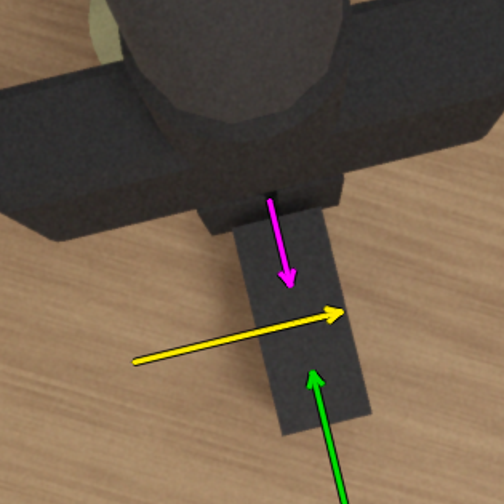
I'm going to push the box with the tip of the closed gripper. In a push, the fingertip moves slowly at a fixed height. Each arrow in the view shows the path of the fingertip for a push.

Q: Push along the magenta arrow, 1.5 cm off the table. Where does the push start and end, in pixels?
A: From [269, 200] to [290, 284]

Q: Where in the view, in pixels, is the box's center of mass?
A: [302, 327]

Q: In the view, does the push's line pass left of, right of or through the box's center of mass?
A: Through it

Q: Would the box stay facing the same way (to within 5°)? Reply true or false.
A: true
